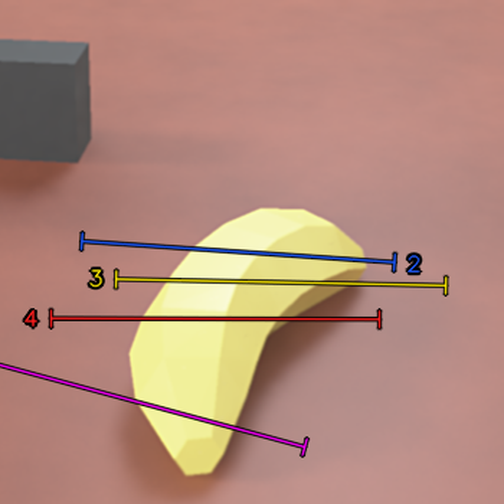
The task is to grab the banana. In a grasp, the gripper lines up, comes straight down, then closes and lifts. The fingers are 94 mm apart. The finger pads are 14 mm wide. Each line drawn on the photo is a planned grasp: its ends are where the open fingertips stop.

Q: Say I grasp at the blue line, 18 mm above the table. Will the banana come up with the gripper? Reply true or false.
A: false
